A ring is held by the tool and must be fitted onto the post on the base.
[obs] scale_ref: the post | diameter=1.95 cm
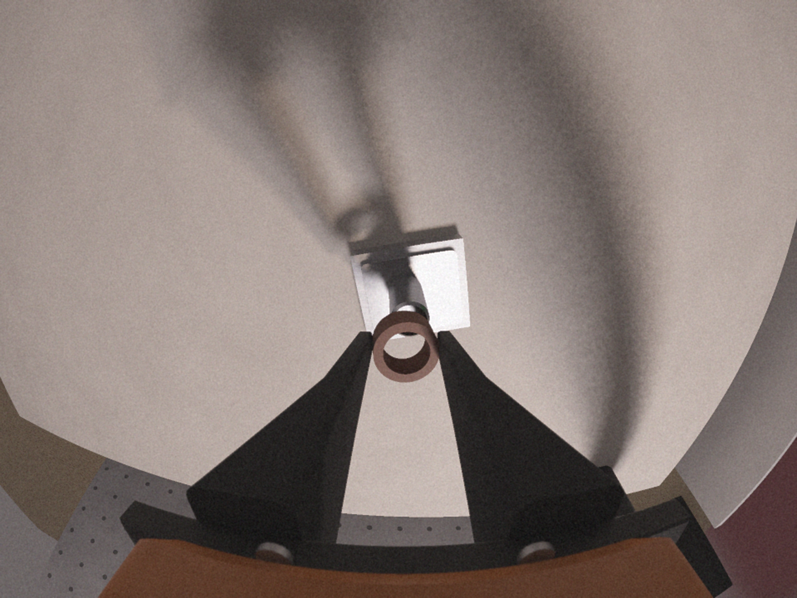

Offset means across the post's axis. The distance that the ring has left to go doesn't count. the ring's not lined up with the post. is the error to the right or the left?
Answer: to the left
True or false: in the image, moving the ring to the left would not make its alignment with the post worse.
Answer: False
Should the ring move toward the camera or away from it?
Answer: toward
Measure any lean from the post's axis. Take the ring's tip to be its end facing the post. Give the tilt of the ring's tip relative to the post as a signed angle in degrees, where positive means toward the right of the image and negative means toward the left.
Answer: -4°
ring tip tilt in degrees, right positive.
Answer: -4
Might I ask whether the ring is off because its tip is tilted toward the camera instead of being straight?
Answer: No
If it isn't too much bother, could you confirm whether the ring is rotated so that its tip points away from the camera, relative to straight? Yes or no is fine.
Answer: Yes
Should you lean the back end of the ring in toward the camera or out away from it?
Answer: away
